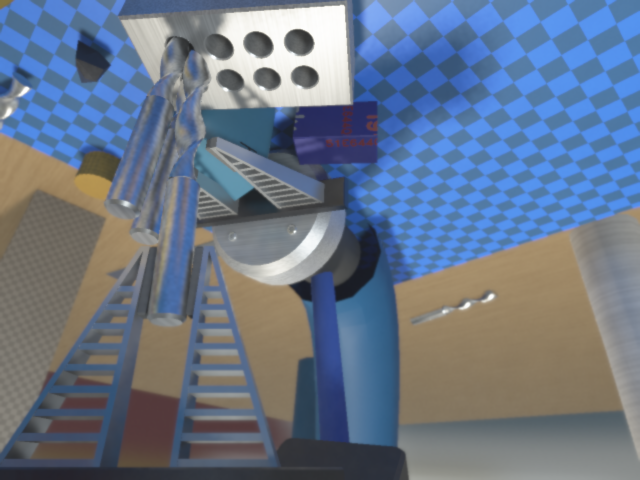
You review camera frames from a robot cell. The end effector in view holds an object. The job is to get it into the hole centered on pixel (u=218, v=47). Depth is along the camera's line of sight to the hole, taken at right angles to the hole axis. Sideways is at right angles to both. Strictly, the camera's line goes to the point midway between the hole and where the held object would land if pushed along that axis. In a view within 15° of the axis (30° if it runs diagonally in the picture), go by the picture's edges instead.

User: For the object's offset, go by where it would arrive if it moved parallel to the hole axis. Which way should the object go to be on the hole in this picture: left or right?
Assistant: right
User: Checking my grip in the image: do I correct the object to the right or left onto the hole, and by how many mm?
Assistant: Right, 5 mm
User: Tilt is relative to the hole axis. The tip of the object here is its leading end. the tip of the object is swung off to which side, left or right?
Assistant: left
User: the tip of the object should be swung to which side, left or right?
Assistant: right
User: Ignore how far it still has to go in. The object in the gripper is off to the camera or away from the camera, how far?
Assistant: Away from the camera, 4 mm.
